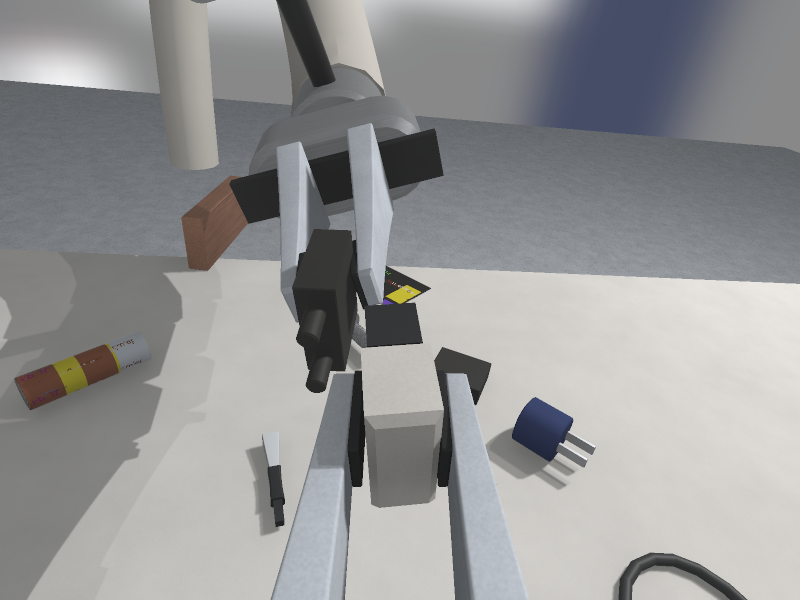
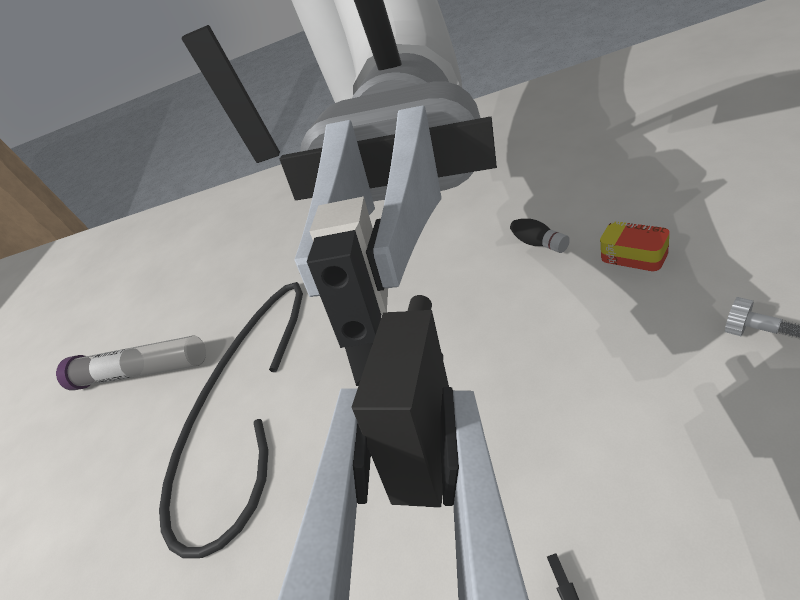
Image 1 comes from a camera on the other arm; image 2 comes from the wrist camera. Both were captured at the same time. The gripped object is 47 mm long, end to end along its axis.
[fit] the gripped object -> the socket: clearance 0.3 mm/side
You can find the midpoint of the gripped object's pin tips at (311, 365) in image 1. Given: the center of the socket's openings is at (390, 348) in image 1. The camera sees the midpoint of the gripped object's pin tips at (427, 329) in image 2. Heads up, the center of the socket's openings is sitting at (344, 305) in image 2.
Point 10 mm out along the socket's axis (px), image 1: (387, 324)
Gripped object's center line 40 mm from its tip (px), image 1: (334, 282)
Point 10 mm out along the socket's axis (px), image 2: (341, 325)
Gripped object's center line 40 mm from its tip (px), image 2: (404, 438)
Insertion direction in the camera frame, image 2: [0.02, -0.59, 0.80]
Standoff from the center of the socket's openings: 5.2 mm
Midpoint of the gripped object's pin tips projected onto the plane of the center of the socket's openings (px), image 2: (427, 319)
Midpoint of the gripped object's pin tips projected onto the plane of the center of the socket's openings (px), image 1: (310, 379)
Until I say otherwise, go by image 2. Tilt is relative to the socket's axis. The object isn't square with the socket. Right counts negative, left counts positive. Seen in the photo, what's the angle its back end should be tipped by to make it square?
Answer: -9°
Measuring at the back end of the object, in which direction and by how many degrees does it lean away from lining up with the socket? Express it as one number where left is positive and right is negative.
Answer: +9°
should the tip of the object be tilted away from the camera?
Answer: yes
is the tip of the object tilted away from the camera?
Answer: no
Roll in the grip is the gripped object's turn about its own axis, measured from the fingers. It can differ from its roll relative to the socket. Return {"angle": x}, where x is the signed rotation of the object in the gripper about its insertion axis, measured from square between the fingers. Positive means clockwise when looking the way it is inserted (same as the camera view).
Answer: {"angle": -13}
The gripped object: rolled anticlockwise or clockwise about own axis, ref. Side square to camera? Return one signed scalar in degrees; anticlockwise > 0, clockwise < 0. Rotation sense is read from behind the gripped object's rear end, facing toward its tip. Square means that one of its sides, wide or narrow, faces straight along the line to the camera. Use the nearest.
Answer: 19
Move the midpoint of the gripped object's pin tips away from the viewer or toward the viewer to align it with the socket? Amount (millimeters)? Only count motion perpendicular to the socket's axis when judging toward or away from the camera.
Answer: Toward, 3.5 mm
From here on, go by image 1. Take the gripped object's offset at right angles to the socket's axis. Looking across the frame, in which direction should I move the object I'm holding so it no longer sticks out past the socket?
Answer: To the right.
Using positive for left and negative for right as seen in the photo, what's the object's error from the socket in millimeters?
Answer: +23.3 mm
